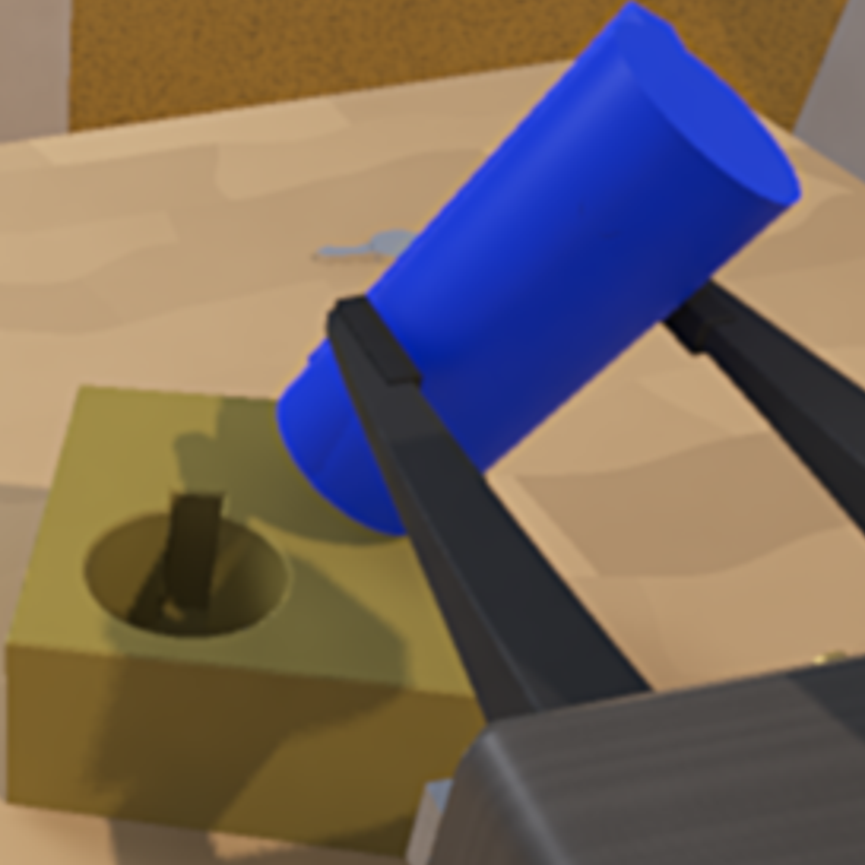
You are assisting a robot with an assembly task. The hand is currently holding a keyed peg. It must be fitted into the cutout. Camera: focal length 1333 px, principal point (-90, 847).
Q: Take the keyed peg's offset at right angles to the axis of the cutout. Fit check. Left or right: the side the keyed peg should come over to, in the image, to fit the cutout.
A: Left

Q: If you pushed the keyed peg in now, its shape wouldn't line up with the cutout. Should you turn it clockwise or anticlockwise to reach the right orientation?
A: Turn it clockwise.

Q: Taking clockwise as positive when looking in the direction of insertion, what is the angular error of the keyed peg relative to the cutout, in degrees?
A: -21°

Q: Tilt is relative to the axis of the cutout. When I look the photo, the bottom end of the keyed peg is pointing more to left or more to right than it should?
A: left

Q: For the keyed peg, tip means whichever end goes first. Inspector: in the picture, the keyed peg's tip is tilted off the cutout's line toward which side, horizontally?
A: Left

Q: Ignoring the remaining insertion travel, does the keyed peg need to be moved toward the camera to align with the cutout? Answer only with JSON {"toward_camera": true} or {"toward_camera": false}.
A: {"toward_camera": true}

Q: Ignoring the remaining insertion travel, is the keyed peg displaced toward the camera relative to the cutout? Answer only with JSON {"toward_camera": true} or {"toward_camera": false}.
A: {"toward_camera": false}
